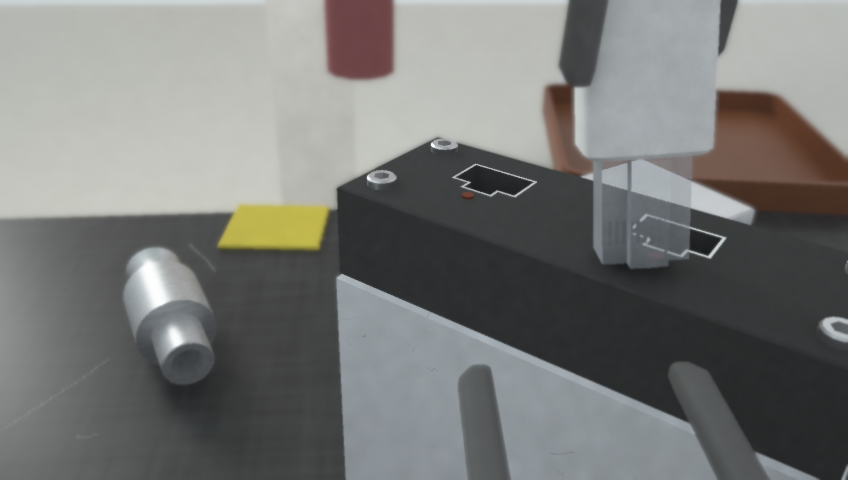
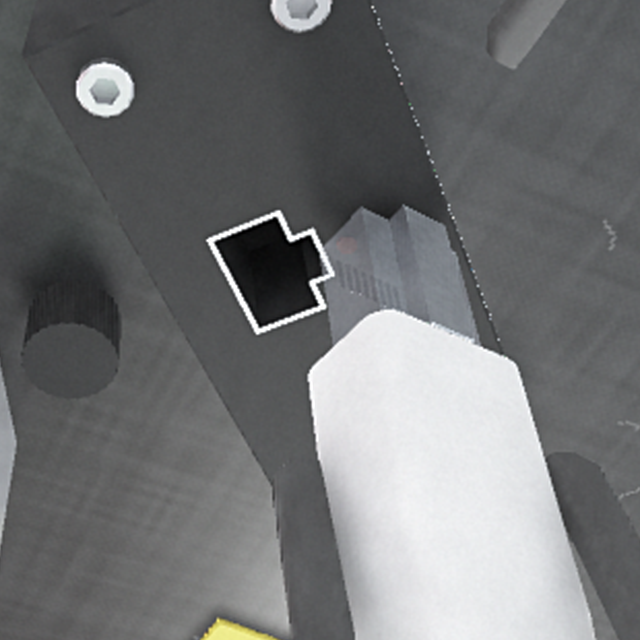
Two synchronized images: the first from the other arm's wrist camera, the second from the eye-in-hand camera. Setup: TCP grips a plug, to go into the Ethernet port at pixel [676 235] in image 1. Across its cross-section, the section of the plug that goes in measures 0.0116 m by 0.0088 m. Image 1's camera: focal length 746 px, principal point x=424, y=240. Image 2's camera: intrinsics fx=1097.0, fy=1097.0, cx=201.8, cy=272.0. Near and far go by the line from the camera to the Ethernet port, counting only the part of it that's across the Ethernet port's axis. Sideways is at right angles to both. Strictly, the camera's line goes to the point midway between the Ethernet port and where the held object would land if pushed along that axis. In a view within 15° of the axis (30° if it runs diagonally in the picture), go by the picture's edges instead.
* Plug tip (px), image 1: x=639, y=254
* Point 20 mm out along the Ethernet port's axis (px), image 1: x=702, y=109
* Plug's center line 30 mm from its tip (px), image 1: x=642, y=33
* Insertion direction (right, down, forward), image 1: [-0.02, 0.87, 0.49]
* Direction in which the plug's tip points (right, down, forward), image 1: [0.08, 0.94, 0.32]
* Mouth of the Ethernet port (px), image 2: x=267, y=274
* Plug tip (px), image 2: x=387, y=249
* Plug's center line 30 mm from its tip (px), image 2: x=442, y=518
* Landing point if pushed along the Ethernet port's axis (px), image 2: x=384, y=240
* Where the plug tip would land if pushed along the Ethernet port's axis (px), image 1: x=637, y=264
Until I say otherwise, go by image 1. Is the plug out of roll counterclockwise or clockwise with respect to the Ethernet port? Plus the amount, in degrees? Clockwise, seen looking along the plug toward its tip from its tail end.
Counterclockwise, 34.3°
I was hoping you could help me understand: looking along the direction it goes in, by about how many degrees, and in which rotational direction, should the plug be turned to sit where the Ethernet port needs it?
34.3° clockwise
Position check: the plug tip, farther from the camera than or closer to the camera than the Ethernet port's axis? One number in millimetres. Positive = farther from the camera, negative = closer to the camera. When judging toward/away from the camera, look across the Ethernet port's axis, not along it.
-11
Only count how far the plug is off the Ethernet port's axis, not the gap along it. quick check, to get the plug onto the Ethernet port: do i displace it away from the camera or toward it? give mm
away from the camera, 11 mm
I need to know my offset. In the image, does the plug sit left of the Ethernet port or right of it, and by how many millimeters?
Left of it, 4 mm
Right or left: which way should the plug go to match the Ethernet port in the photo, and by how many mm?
Right, 4 mm
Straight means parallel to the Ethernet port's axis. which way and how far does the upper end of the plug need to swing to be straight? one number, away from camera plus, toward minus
-7.9°
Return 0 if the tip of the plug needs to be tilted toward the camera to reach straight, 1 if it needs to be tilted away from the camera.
1
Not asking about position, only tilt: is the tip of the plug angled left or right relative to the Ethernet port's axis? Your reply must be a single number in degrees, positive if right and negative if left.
8.8
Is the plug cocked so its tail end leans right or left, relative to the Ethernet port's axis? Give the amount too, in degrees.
Left, 8.8°
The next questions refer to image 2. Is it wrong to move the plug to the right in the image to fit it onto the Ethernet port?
Yes
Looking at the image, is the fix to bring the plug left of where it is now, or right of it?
The fix is to bring it left.
